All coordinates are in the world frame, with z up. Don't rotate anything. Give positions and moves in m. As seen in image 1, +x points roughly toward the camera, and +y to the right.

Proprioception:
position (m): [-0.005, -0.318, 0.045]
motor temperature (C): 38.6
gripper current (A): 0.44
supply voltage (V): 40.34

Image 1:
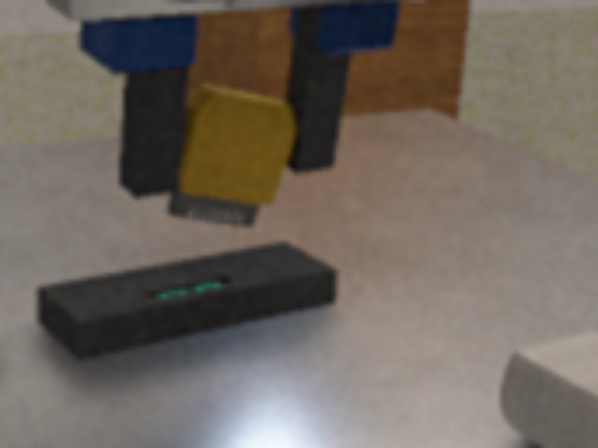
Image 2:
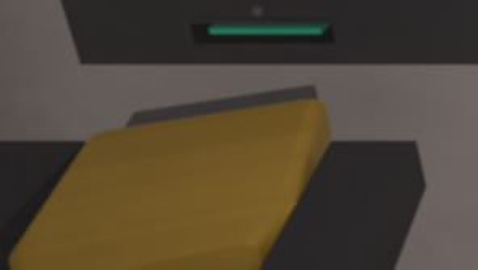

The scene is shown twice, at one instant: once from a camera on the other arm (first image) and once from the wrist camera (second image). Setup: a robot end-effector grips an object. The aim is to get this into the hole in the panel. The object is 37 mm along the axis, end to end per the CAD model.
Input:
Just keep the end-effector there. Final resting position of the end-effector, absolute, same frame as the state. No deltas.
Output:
[-0.005, -0.318, 0.045]
